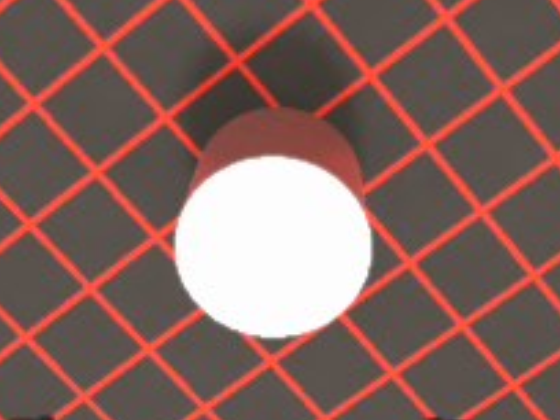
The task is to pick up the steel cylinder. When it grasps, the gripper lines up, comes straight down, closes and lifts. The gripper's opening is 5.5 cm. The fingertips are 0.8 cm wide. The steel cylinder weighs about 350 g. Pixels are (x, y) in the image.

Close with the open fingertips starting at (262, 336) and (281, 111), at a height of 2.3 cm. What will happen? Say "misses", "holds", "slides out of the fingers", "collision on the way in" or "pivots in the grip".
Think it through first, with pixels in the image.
Way in: clear.
The fingers overlap it by 1.0 cm from their tips.
Width at the pads: 4.1 cm
Once gripped, the pads press on it head-on.
Weight: about 350 g
Center of mass: (275, 215), 0.2 cm horizontally from the middle of where it's gripped
The pads can hold that.
Answer: holds
